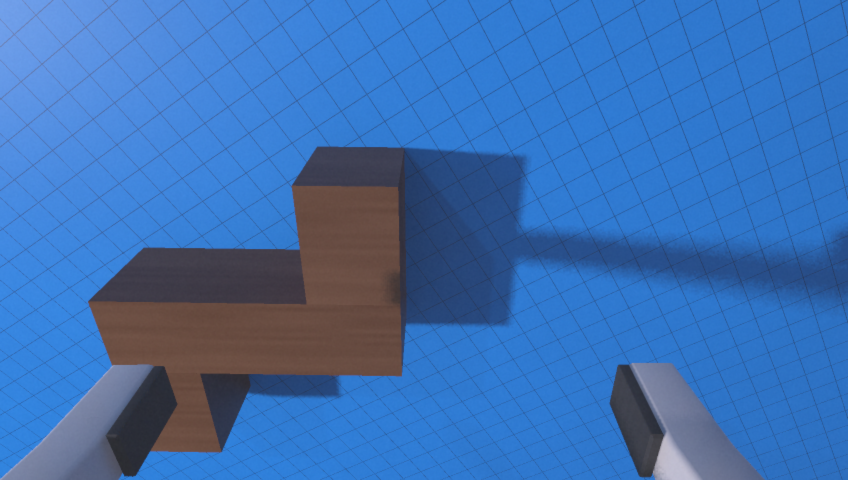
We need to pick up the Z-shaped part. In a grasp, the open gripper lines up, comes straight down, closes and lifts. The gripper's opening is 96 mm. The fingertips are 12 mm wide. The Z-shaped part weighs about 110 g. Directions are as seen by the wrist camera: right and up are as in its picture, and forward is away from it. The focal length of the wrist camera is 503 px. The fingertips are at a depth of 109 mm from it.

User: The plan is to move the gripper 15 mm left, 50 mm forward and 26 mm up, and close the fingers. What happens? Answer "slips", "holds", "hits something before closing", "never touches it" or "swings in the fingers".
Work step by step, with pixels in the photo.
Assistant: Open fingertips: [203, 258] and [505, 255]
Their height above the table: 25 mm
Way in: clear.
The fingers overlap it by 9 mm from their tips.
Width at the pads: 28 mm
Once gripped, the pads press on it head-on.
Weight: about 110 g
Center of mass: [266, 308], 43 mm horizontally from the middle of where it's gripped
The pads can hold that.
Answer: holds

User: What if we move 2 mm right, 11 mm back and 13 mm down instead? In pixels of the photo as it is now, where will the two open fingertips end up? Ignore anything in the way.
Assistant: [152, 466] and [643, 466]

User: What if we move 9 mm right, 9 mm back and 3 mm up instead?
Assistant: [192, 385] and [675, 384]

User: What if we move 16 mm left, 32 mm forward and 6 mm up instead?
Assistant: [172, 332] and [512, 330]

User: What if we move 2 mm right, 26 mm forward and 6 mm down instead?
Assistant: [226, 378] and [582, 377]
